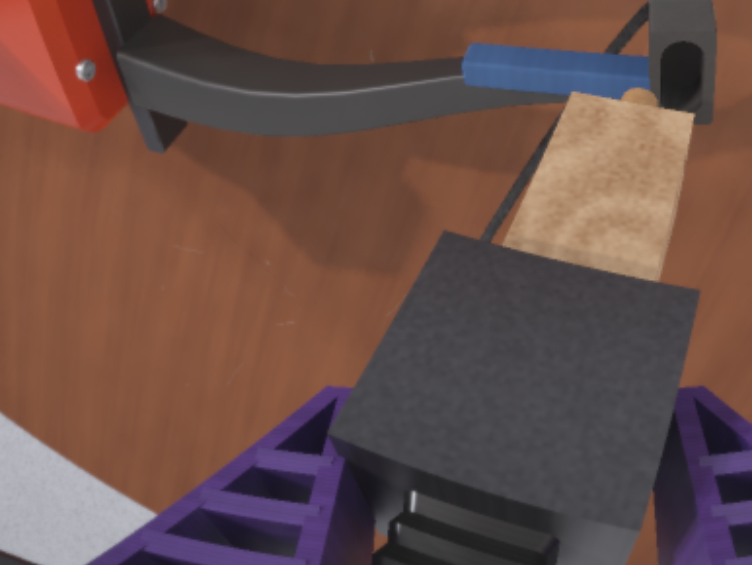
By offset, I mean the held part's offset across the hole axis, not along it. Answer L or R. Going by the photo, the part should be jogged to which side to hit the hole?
R
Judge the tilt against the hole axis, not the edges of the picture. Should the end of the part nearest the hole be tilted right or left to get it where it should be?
left
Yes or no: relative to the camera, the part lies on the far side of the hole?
Yes
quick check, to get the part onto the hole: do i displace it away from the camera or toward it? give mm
toward the camera, 2.2 mm
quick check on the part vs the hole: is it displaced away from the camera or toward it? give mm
away from the camera, 2.2 mm
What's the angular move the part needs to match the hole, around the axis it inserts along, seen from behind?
6 degrees counterclockwise
